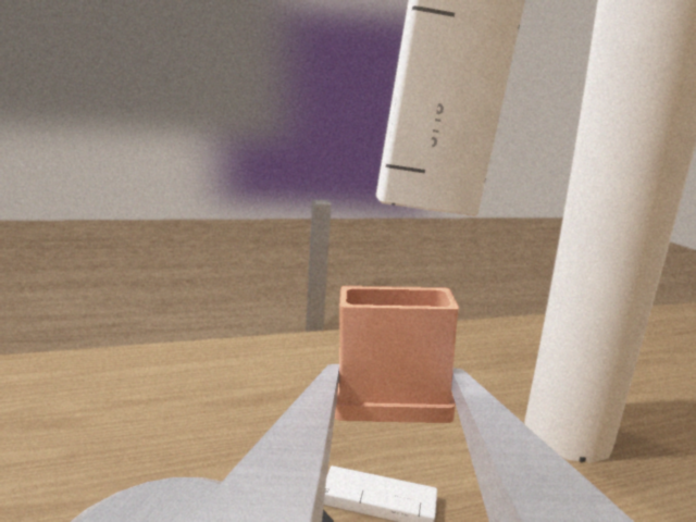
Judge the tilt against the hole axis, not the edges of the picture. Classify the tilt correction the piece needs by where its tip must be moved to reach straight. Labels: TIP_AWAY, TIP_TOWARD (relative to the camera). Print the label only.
TIP_AWAY

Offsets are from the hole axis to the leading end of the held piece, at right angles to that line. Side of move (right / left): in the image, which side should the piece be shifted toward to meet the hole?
Left

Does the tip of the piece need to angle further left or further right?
Further right

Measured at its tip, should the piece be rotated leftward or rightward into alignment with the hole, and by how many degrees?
Rightward, 7°

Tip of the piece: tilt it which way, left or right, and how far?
7° to the right
